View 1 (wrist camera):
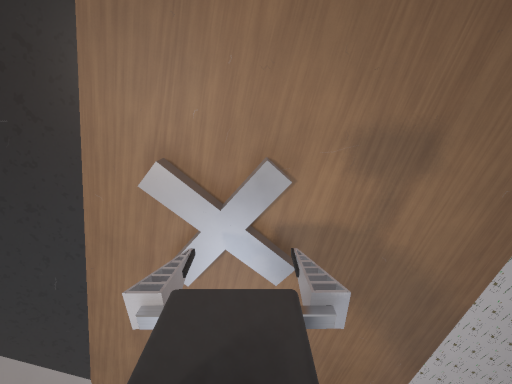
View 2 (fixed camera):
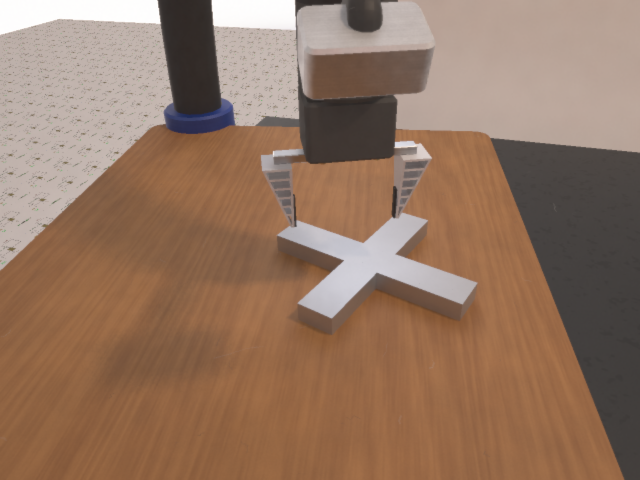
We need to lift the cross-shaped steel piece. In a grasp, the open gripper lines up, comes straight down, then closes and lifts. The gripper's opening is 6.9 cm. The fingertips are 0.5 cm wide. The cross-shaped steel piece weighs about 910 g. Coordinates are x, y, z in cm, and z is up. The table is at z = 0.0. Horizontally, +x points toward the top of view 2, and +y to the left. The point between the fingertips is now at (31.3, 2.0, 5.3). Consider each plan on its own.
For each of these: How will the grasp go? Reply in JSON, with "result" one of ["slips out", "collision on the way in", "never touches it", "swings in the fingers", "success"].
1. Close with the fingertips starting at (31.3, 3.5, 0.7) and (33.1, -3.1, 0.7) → {"result": "success"}
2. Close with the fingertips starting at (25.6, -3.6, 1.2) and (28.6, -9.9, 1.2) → {"result": "slips out"}
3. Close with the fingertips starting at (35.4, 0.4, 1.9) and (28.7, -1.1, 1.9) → {"result": "never touches it"}
